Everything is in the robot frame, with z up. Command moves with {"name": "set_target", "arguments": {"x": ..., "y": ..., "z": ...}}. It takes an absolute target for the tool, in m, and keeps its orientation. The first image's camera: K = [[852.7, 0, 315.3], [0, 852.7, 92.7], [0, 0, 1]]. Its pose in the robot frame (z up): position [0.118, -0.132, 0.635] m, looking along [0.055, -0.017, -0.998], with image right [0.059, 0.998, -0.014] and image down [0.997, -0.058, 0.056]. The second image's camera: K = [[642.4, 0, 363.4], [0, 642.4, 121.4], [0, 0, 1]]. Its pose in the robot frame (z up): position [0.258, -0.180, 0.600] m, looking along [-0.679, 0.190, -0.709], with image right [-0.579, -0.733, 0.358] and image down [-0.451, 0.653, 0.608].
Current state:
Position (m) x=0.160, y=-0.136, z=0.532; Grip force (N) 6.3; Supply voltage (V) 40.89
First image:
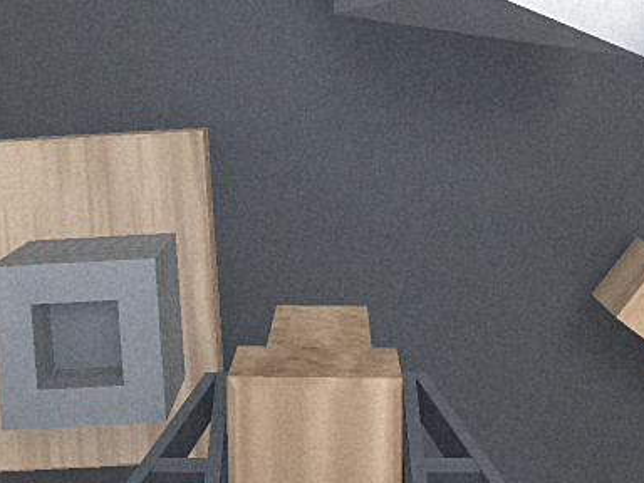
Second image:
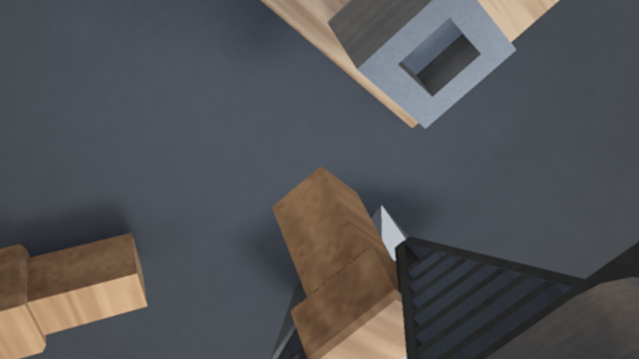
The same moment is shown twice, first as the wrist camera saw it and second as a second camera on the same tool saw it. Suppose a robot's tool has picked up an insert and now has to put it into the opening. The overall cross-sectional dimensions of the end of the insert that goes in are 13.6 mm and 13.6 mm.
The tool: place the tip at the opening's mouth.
{"name": "set_target", "arguments": {"x": 0.160, "y": -0.175, "z": 0.525}}
